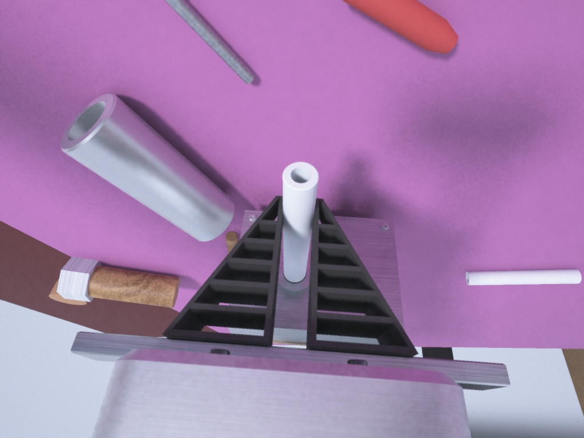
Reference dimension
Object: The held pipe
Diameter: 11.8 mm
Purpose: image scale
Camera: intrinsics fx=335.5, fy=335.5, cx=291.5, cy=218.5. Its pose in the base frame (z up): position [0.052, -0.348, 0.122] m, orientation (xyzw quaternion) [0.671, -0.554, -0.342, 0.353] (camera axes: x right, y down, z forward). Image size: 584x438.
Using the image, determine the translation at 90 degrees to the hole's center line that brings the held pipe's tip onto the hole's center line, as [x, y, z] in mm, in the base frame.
[0.0, 0.0, 0.2]
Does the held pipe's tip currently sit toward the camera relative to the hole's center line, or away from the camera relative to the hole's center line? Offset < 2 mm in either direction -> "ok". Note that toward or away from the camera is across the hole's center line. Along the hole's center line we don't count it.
ok
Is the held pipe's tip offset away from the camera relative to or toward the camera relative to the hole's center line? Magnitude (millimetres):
0 mm
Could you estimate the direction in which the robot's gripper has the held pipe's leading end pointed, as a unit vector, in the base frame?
[-0.99, -0.13, 0.00]
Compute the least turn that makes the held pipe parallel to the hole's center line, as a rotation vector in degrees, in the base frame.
[0, 0, 0]
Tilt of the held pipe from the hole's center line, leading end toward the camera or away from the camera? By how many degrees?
0°
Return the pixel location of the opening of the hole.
(294, 272)
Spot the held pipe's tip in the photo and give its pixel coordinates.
(294, 271)
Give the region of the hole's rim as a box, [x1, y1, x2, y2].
[283, 261, 306, 283]
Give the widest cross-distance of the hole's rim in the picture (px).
23
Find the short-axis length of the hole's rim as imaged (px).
22
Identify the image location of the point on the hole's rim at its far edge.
(295, 261)
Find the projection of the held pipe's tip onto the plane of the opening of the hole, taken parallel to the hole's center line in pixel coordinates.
(294, 271)
